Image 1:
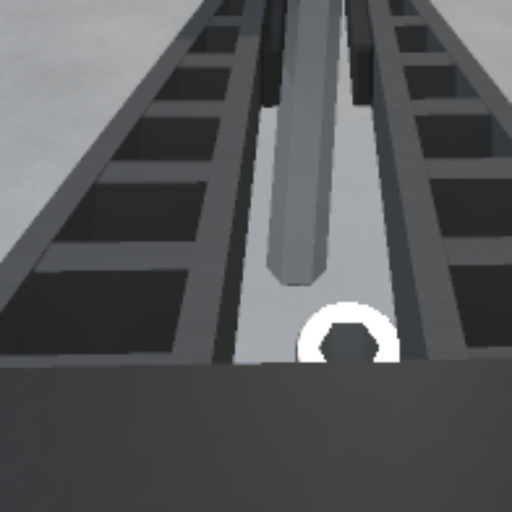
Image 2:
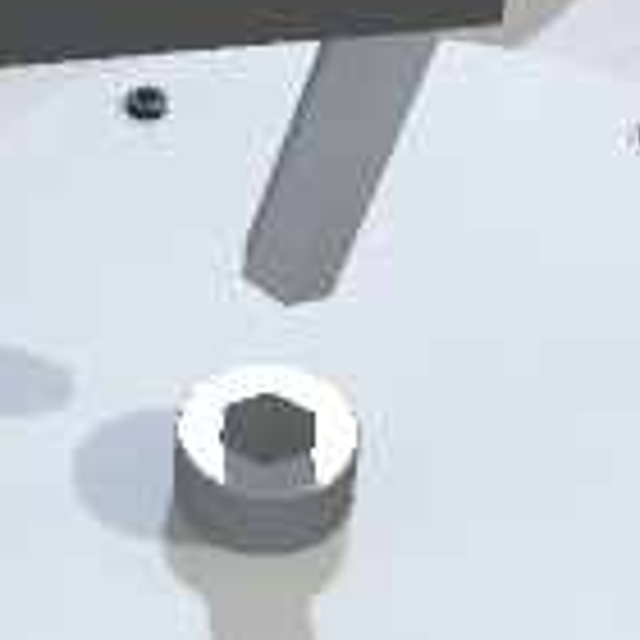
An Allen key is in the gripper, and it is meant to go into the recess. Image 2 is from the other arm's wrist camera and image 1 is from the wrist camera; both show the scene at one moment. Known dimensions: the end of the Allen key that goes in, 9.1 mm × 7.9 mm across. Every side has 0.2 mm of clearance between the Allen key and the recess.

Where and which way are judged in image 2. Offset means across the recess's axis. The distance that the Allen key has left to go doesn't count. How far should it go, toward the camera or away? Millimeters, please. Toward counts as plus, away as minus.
+8.1 mm
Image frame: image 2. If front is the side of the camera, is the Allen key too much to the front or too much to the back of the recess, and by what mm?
Too much to the back, 8.1 mm.
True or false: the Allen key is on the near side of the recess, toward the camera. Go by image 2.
False
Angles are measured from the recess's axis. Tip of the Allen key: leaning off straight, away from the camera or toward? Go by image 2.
Away
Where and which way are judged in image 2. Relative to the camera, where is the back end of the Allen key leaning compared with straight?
Toward the camera
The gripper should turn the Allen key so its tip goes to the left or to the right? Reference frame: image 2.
So the tip goes to the right.
